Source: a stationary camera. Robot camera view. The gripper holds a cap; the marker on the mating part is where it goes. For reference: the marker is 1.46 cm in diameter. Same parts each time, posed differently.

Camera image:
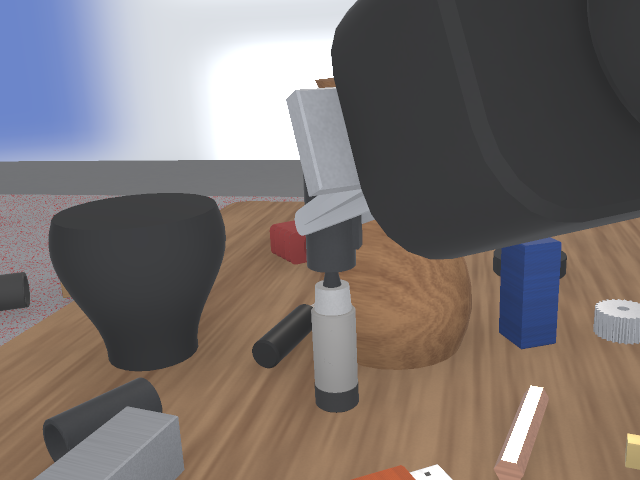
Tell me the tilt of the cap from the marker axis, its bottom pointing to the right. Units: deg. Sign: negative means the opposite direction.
-0.6
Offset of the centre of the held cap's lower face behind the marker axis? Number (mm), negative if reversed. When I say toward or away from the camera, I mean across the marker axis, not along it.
-0.2

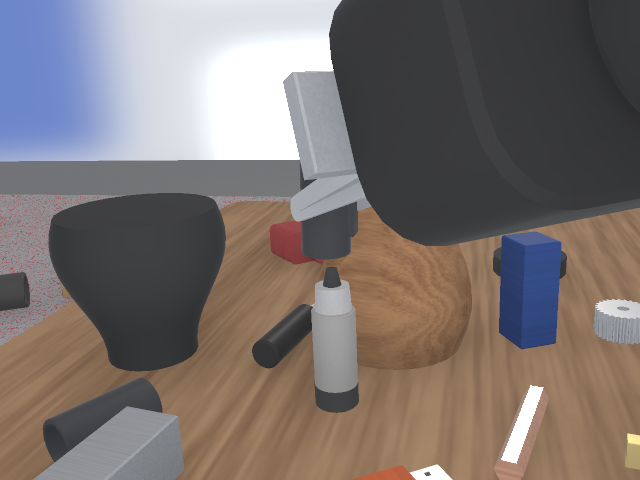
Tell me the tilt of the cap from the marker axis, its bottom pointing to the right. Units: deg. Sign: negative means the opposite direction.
-1.7
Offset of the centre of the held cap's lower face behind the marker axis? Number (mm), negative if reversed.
+0.7

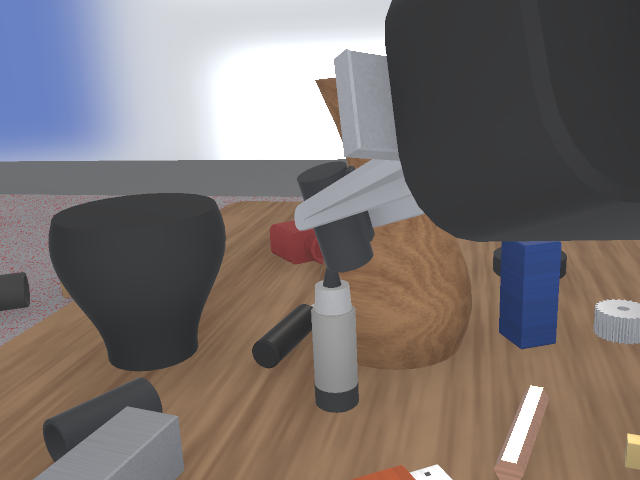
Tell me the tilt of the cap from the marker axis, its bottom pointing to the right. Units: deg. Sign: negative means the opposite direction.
+14.6
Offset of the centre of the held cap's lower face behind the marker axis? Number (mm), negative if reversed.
+0.7

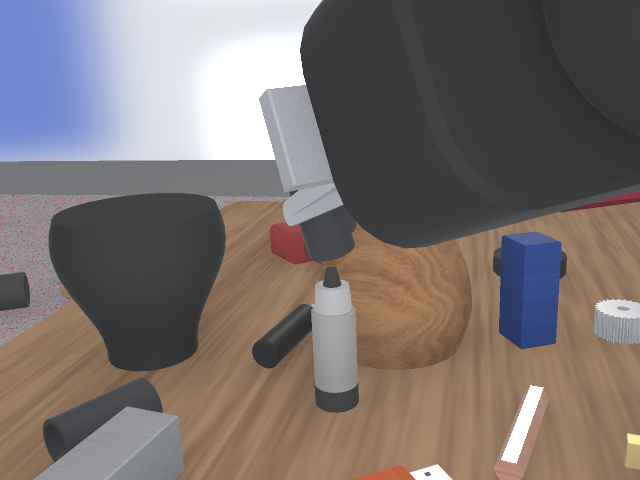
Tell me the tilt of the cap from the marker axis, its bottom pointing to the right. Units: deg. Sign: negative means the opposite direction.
+12.9
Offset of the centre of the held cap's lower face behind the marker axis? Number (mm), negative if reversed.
+7.6

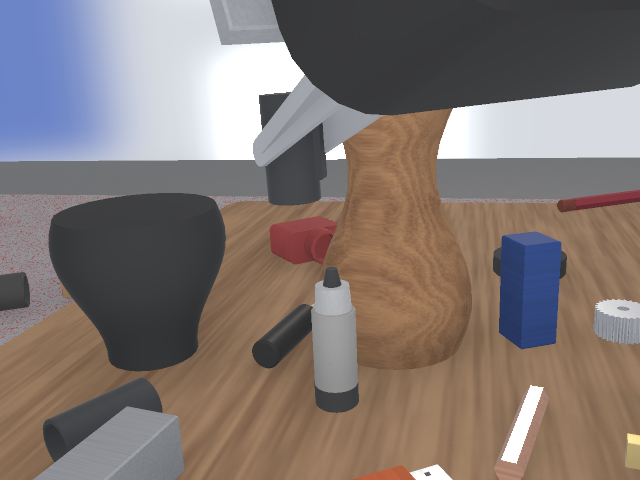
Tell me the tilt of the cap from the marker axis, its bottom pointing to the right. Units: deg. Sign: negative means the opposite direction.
+1.5
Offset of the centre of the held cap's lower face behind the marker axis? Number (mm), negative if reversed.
-11.1

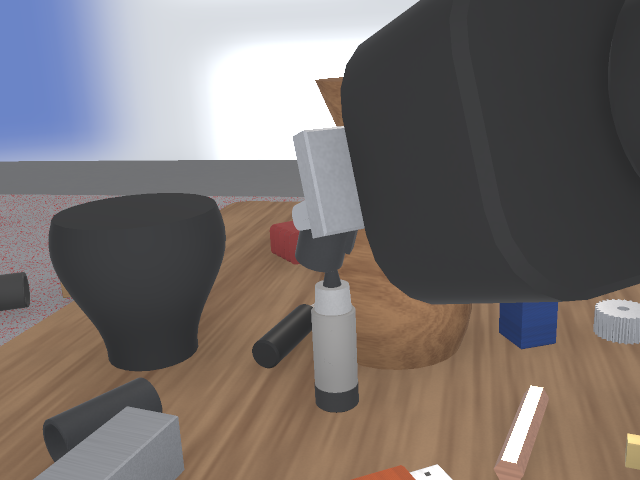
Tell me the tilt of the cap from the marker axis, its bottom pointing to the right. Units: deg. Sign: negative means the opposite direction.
-13.3
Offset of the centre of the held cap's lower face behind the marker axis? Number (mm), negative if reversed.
+2.7

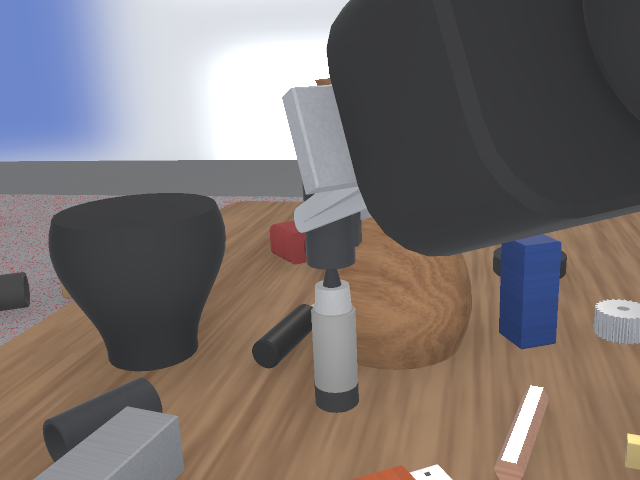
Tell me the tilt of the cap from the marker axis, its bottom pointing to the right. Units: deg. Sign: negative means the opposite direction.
0.0
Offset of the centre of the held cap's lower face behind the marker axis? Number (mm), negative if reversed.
0.0

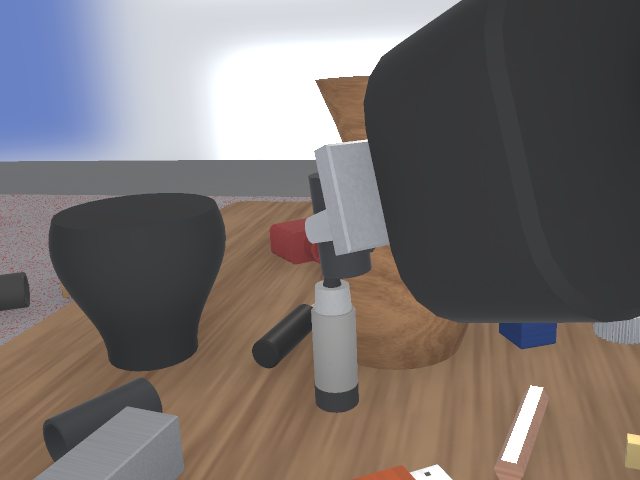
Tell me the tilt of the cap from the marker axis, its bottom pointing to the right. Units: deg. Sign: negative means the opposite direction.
+5.1
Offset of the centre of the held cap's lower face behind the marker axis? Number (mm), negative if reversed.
-6.6
